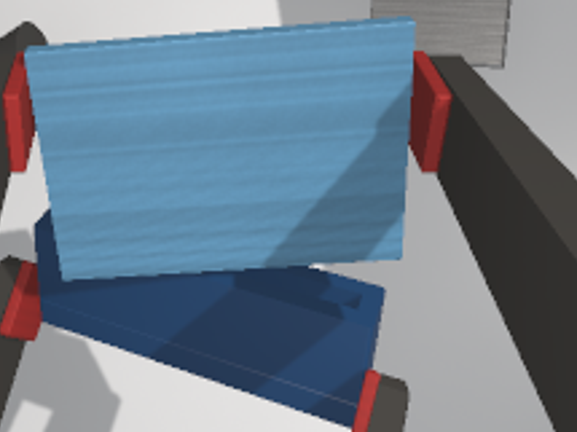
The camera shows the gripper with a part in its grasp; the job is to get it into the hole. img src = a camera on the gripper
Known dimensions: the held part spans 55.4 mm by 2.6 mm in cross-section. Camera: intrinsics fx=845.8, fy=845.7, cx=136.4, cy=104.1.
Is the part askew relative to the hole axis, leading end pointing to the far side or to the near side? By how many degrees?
near side, 2 deg
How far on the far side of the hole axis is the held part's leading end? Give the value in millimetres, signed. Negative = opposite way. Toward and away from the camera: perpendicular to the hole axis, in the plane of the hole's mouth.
-8.3
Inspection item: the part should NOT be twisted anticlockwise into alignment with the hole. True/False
True
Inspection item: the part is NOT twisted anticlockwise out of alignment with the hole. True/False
False
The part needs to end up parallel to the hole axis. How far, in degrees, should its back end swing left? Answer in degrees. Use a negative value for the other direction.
-5
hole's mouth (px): (199, 255)
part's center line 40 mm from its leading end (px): (216, 43)
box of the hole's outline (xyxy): [55, 209, 362, 309]
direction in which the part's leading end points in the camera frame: [0.10, 0.89, 0.45]
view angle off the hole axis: 51 deg
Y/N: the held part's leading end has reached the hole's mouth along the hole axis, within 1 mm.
no
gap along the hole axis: 5.1 mm
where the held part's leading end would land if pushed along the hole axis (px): (228, 289)
